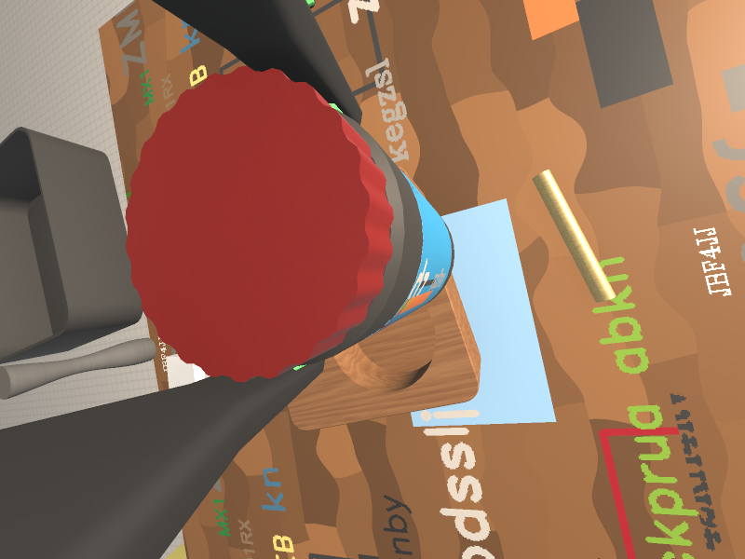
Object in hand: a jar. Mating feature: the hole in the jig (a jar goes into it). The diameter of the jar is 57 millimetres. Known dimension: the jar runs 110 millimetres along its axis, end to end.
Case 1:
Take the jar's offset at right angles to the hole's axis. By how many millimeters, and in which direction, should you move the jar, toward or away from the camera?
21 mm away from the camera

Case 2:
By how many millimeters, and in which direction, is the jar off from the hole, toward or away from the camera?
21 mm toward the camera

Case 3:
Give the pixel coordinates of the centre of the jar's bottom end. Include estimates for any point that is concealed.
(397, 255)

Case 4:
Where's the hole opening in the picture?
(378, 335)

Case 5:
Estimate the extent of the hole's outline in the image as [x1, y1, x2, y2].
[328, 279, 435, 391]

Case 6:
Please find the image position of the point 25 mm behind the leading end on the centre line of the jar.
(381, 253)

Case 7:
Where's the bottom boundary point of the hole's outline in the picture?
(393, 391)

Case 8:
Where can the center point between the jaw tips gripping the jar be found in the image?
(325, 244)

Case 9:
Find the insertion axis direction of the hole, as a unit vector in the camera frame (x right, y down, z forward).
[0.35, -0.03, 0.94]

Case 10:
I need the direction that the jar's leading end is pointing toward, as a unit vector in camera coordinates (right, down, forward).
[0.35, -0.03, 0.94]

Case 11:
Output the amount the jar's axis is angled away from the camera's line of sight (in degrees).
16

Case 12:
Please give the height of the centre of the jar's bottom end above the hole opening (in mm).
0

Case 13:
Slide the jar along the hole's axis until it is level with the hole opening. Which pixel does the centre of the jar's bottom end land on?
(397, 255)
